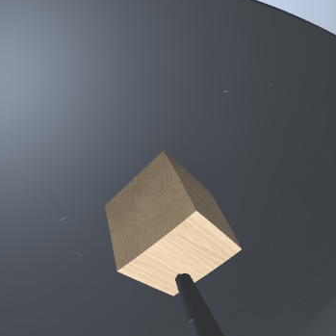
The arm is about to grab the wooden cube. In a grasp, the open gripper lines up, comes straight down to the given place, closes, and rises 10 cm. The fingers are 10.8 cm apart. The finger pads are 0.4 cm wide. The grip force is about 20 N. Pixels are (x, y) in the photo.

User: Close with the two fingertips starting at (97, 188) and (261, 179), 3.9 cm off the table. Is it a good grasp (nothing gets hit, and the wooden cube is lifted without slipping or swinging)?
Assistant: No.
